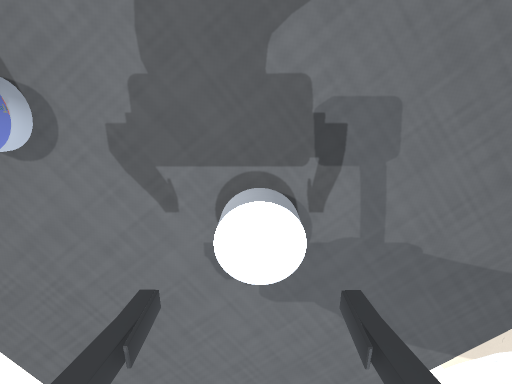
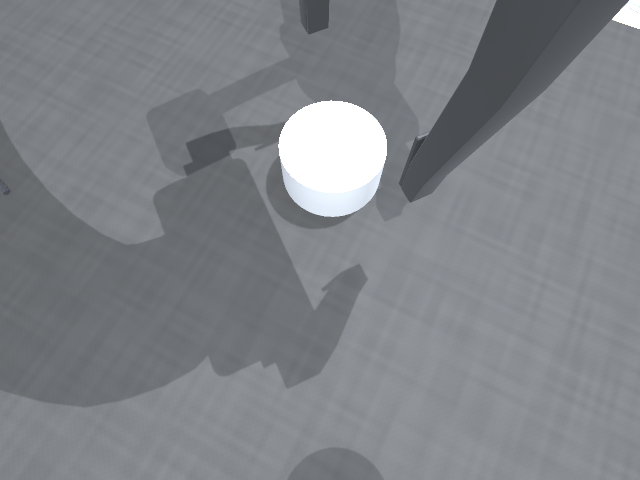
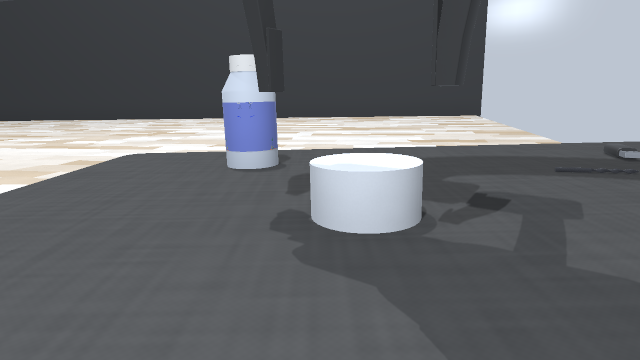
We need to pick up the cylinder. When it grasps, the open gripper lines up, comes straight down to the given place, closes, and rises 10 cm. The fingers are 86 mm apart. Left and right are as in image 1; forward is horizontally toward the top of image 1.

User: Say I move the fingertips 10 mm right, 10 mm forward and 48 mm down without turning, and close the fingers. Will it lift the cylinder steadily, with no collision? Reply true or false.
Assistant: true

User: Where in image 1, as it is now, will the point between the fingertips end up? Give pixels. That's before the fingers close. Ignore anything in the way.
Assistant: (267, 234)

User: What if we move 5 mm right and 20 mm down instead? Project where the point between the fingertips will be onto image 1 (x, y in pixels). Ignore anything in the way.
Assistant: (260, 275)

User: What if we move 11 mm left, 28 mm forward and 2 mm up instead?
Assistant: (223, 248)

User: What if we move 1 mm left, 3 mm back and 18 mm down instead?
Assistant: (248, 281)
